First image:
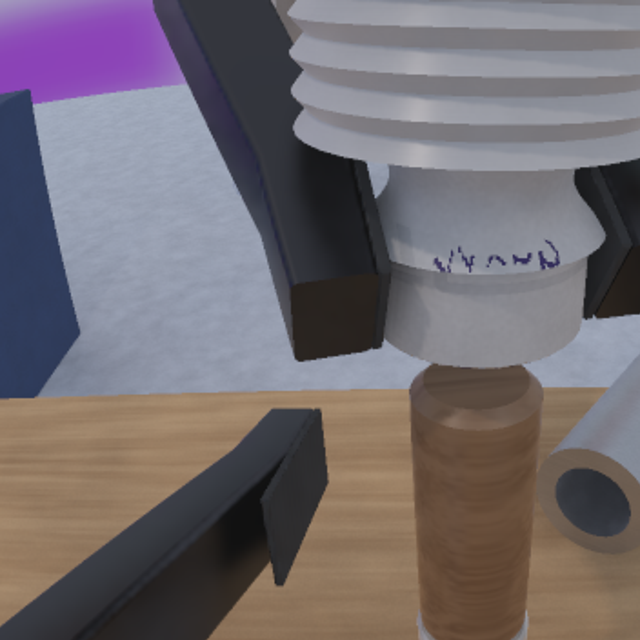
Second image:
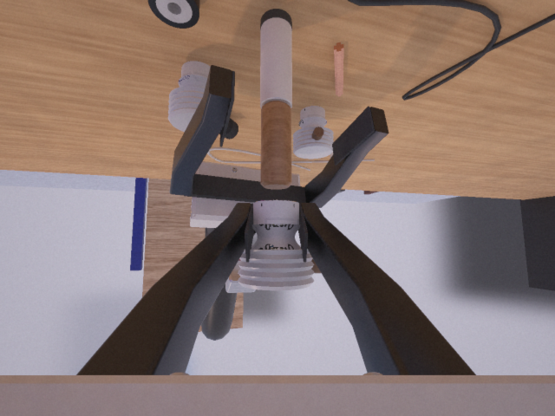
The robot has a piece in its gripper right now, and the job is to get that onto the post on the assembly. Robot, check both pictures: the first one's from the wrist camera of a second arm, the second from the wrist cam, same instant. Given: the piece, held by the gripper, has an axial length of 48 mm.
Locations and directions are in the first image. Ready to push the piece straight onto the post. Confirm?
Yes. It's lined up and straight, so push it straight on.

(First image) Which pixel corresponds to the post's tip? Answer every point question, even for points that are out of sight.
(476, 378)

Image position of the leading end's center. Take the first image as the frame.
(478, 315)

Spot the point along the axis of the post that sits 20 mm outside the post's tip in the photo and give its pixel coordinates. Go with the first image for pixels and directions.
(479, 249)

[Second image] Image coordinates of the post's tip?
(276, 187)

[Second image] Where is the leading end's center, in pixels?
(276, 203)

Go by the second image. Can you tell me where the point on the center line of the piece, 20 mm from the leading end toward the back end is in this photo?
(276, 236)

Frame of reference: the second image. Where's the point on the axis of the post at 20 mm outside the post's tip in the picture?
(276, 219)

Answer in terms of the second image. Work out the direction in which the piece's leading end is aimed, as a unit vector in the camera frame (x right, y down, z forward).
[0.00, -0.99, 0.11]

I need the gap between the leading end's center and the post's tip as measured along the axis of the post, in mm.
10.3

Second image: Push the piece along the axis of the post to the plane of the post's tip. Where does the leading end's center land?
(276, 187)

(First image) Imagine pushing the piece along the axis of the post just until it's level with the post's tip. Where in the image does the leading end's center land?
(476, 378)
